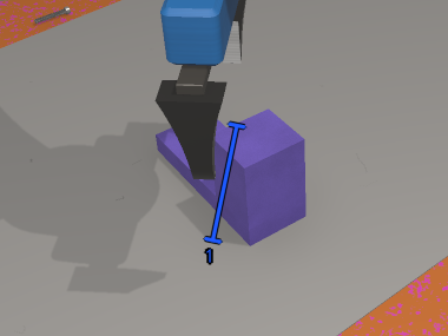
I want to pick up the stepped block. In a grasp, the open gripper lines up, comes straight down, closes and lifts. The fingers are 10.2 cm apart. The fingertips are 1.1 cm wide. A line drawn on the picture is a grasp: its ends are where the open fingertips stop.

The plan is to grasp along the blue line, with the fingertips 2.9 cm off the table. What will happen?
It slips out as the fingers close.
